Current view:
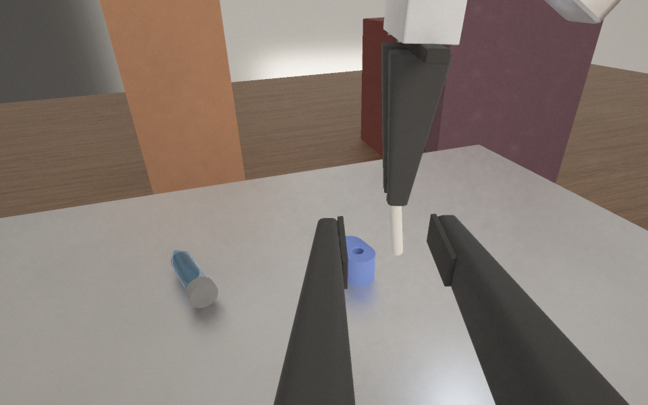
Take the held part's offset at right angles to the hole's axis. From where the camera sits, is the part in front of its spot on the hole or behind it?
in front

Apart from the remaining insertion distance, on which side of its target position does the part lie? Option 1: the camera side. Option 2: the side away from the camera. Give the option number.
1

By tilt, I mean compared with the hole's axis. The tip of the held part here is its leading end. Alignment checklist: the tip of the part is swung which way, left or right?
right

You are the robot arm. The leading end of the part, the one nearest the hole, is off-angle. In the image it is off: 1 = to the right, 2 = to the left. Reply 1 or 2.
1

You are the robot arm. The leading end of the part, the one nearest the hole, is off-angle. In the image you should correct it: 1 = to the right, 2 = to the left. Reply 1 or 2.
2

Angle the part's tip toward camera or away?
toward

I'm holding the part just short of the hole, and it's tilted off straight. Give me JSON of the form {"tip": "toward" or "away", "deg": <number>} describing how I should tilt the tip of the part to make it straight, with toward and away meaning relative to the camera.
{"tip": "toward", "deg": 14}

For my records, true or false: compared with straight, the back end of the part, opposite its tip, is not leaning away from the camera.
True

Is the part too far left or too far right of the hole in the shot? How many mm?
Right, 28.9 mm
